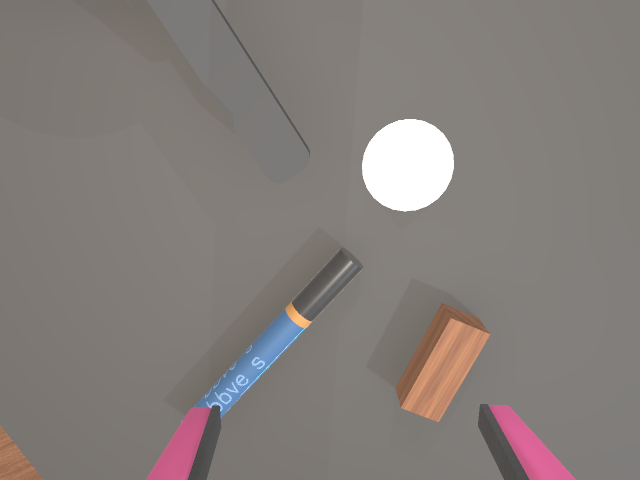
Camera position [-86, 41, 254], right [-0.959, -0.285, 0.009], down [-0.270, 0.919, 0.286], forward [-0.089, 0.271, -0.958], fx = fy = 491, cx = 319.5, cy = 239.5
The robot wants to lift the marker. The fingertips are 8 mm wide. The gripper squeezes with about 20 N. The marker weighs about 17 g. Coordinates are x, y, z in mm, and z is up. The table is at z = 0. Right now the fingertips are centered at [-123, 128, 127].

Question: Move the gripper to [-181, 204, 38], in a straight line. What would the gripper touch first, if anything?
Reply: Nothing

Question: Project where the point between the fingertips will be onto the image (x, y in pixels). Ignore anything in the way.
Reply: [400, 453]

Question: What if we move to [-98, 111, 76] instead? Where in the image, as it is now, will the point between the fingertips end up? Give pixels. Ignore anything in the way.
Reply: [293, 282]

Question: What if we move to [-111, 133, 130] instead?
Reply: [307, 429]
